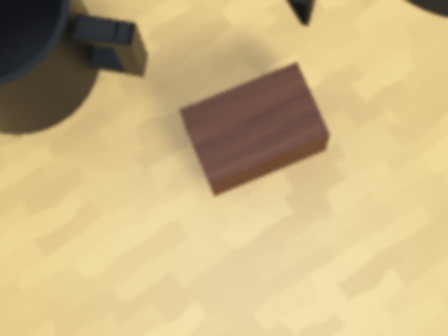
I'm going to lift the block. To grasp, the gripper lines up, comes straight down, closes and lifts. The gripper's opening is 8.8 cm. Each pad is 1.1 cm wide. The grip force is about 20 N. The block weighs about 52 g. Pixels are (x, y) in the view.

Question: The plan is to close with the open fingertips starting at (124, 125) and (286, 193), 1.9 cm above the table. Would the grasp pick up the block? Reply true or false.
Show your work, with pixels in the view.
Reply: Way in: clear.
The fingers overlap it by 1.6 cm from their tips.
They meet a corner or a slope.
That's too steep for friction to hold.
Answer: false
